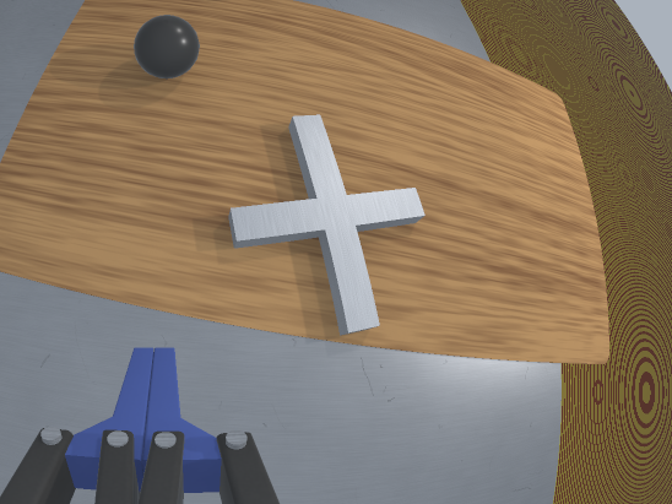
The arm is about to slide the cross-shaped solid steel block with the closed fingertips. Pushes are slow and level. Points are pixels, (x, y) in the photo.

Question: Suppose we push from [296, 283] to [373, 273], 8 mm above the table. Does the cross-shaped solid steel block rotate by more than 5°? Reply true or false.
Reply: true
